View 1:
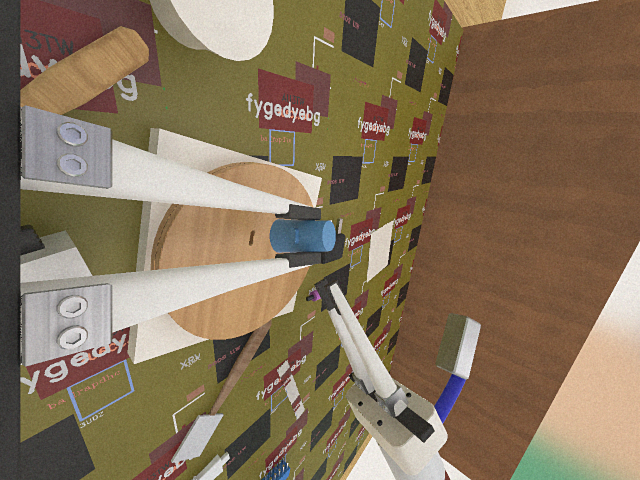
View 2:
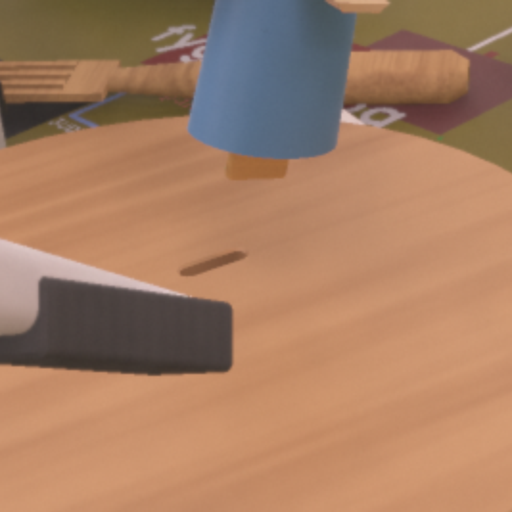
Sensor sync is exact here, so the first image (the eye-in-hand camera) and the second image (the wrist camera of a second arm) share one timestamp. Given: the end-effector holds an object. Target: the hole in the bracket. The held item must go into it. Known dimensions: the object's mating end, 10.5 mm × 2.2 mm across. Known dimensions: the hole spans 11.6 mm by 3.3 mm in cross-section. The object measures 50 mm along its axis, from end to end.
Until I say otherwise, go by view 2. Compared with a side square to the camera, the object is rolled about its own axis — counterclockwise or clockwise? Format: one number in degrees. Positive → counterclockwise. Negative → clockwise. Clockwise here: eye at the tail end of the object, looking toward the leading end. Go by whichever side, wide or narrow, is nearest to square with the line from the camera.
32
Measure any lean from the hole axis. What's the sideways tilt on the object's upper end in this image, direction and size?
Right, 15°
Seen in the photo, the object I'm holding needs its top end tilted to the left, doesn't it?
Yes
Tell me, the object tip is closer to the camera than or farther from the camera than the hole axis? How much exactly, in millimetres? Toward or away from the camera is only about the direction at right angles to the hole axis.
2.7 mm closer
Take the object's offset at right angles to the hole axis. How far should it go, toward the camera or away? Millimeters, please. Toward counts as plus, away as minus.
-2.7 mm
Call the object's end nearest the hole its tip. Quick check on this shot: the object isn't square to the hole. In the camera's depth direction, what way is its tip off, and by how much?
Toward the camera, 5°
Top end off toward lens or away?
away
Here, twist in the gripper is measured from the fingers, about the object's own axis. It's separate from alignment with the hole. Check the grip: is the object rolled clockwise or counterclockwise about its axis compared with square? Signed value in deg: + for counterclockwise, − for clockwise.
0
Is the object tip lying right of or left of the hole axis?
right
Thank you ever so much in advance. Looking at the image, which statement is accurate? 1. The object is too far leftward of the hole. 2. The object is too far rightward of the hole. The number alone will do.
2
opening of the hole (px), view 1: (251, 238)
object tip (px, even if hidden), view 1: (272, 235)
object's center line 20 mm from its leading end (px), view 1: (293, 235)
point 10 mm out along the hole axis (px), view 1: (260, 241)
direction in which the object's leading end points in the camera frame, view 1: [-0.81, 0.00, 0.59]
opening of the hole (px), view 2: (213, 261)
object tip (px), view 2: (255, 176)
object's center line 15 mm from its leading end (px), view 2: (272, 81)
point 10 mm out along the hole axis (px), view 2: (206, 206)
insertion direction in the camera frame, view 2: [0.09, 0.79, 0.61]
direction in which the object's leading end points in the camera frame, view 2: [-0.16, 0.84, 0.52]
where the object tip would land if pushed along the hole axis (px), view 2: (263, 265)
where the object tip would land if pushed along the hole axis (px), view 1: (259, 230)
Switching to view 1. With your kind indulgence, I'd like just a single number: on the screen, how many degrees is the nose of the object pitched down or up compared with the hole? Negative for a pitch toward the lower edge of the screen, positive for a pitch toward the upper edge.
-15°
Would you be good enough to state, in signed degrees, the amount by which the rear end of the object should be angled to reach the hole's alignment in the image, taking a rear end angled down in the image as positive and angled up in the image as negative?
+15°
